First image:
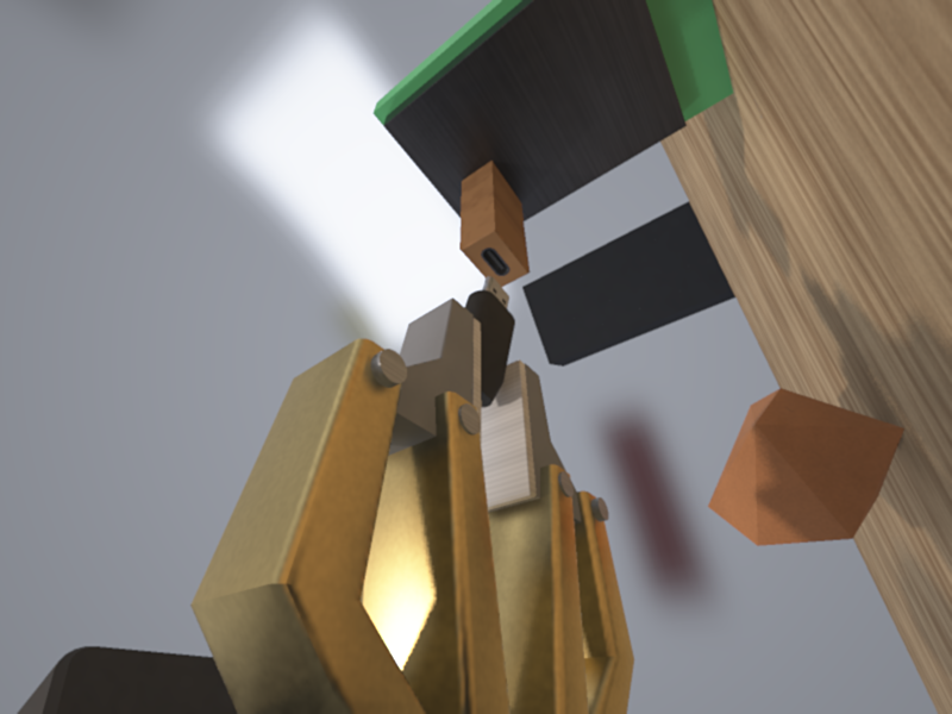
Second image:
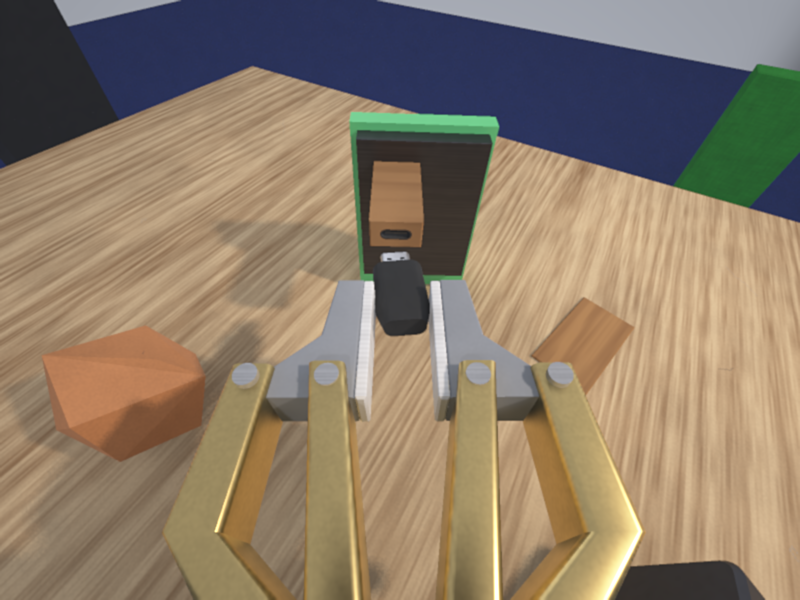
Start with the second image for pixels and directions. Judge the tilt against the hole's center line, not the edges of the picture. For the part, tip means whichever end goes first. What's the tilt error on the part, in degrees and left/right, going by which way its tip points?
5° left
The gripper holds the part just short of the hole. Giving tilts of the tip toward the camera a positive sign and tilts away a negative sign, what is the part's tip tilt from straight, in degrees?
-11°
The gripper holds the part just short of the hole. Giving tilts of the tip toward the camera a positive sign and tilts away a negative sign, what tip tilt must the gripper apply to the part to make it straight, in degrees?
+11°
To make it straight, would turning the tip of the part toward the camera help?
Yes
